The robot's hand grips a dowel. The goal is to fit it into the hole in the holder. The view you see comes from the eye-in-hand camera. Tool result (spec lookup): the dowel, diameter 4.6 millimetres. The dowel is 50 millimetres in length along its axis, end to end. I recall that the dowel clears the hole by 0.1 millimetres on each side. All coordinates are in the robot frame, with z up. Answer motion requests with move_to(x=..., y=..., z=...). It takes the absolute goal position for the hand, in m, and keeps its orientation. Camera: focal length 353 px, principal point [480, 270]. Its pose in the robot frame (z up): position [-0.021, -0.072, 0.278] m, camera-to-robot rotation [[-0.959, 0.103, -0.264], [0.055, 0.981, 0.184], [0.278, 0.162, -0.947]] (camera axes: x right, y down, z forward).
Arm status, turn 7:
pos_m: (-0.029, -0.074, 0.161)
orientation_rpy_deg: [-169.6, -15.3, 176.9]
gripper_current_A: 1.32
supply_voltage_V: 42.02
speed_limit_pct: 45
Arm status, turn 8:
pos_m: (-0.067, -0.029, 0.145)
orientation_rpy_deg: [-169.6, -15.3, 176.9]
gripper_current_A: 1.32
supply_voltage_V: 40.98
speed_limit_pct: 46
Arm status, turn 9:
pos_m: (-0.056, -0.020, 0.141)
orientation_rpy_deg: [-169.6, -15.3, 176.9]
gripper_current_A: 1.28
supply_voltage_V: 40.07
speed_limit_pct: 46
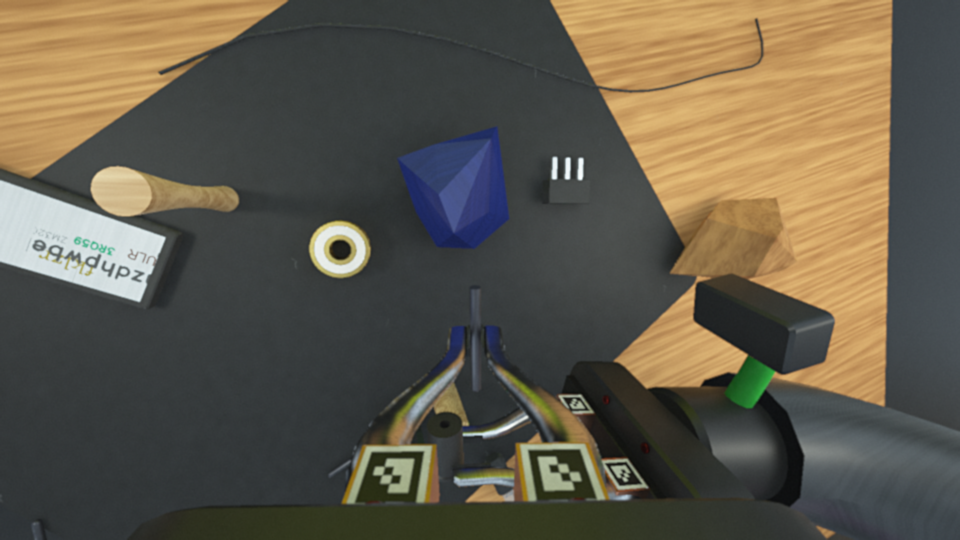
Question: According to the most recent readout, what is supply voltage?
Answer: 40.07 V
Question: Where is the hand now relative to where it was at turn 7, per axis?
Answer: (-0.027, 0.054, -0.020)
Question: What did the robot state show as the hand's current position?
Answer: (-0.056, -0.020, 0.141)
